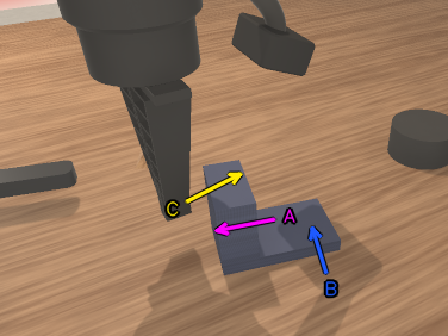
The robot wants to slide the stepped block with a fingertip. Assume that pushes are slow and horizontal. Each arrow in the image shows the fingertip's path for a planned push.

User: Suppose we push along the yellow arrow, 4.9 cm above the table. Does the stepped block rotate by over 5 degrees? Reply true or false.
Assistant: true
